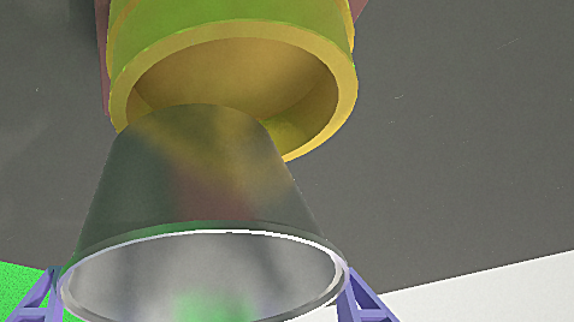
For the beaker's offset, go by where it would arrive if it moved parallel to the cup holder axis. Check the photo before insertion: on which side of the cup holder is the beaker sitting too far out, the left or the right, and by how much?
The left, 11.6 mm
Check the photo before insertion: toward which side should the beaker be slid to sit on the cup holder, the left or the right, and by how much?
The right, 11.6 mm
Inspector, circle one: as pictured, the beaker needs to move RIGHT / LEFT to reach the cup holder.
Right
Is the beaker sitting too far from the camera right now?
Yes
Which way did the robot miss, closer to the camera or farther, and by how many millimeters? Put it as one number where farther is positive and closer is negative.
+10.7 mm
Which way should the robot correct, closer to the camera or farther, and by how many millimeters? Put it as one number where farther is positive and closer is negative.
-10.7 mm
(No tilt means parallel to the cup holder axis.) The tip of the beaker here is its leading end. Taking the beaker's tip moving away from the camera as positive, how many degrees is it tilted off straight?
8°
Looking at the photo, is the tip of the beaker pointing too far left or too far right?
It's pointing too far left.
